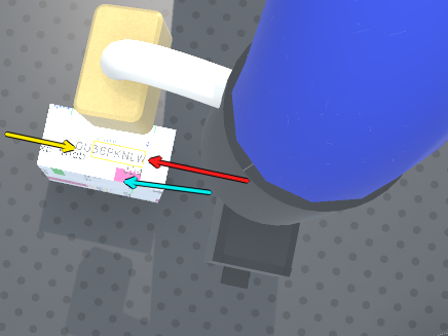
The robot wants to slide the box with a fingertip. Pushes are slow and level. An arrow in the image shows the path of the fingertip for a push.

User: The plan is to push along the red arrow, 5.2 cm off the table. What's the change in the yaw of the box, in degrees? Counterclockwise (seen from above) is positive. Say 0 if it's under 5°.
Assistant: 0
